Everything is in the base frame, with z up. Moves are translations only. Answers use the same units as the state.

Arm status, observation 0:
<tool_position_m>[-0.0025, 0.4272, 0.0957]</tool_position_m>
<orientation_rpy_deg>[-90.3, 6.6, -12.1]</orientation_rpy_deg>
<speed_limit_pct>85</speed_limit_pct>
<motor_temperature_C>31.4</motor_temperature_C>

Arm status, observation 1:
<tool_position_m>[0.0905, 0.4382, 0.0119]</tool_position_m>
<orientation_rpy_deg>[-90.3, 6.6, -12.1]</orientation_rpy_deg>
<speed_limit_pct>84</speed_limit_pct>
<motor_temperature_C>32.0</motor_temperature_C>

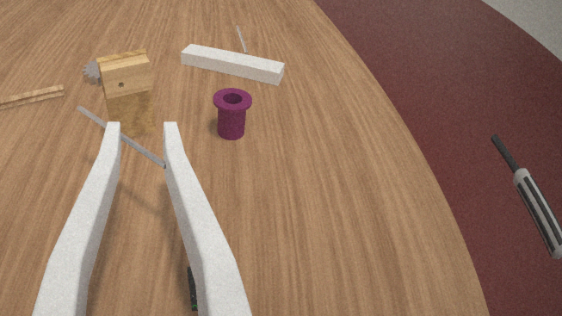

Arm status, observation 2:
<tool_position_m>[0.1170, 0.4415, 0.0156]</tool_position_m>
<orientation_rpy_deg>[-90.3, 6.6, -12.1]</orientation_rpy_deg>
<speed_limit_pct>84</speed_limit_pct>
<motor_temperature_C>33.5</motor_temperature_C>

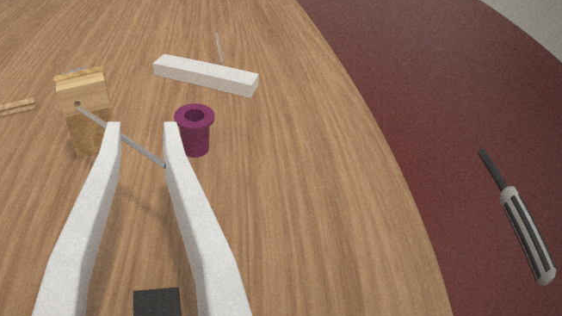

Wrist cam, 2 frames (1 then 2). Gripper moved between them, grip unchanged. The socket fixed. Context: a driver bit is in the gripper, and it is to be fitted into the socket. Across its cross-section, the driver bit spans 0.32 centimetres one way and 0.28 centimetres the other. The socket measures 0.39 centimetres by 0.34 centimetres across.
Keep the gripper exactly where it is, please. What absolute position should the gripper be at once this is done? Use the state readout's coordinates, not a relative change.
[0.1170, 0.4415, 0.0156]

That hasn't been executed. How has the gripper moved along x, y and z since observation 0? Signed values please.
[0.1195, 0.0143, -0.0801]
